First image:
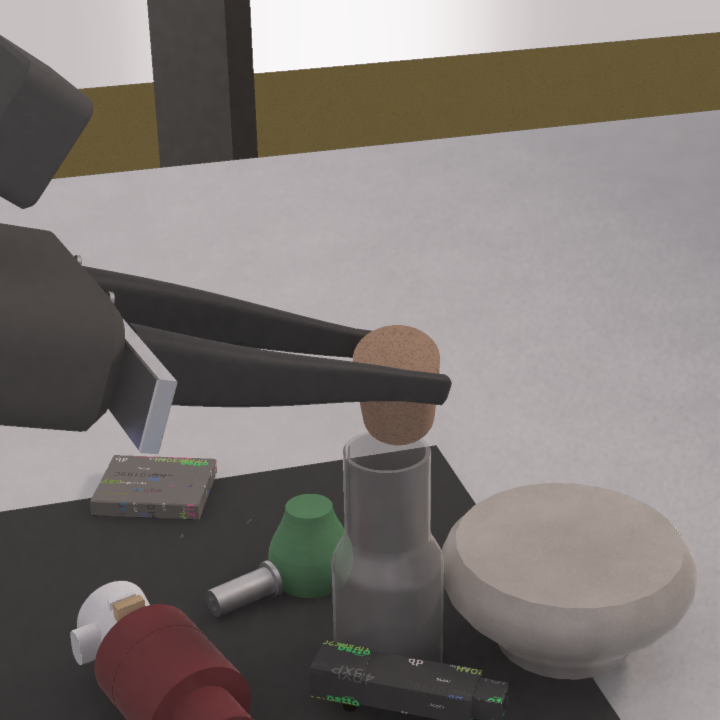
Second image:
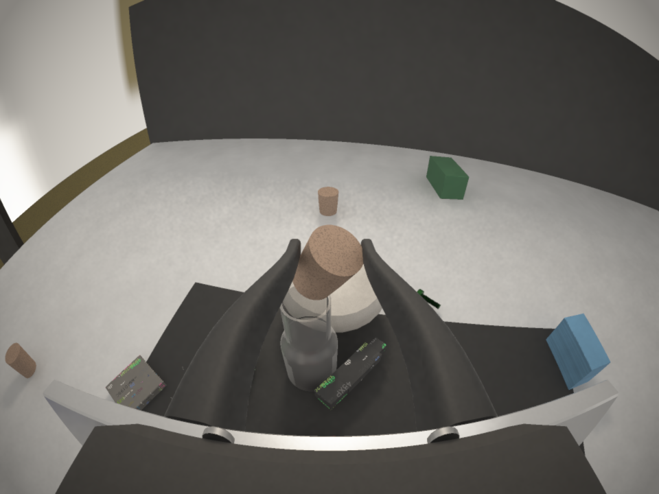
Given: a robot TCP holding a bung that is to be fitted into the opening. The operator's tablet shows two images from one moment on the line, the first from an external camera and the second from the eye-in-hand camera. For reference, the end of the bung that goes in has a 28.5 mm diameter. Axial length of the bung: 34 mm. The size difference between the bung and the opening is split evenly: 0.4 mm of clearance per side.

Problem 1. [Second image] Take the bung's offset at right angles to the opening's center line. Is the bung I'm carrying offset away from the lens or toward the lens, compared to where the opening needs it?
It's offset away from the lens.
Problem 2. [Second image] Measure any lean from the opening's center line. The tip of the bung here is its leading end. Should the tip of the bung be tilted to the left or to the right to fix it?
The tip should be tilted to the right.
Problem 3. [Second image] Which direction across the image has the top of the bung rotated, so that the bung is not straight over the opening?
Right
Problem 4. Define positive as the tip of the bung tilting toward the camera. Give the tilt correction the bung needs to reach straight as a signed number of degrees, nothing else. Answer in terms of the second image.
17
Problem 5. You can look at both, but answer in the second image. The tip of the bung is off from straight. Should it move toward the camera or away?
toward
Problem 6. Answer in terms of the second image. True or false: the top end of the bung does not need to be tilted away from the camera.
False
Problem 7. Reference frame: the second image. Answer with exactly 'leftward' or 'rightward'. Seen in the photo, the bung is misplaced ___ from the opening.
rightward
